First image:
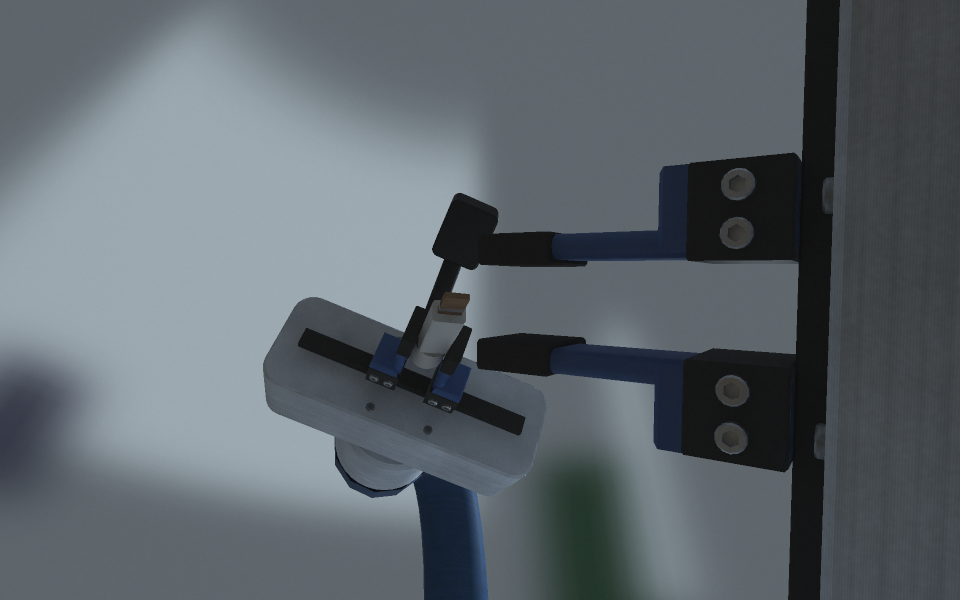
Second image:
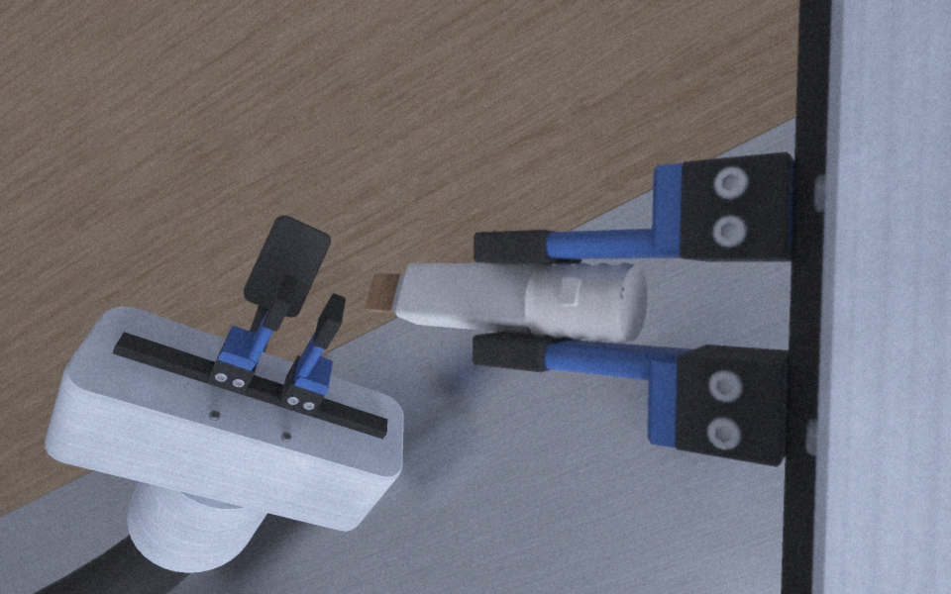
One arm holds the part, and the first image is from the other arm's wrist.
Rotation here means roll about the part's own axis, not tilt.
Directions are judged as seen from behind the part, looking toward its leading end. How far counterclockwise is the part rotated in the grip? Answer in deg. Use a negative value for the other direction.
-18.9
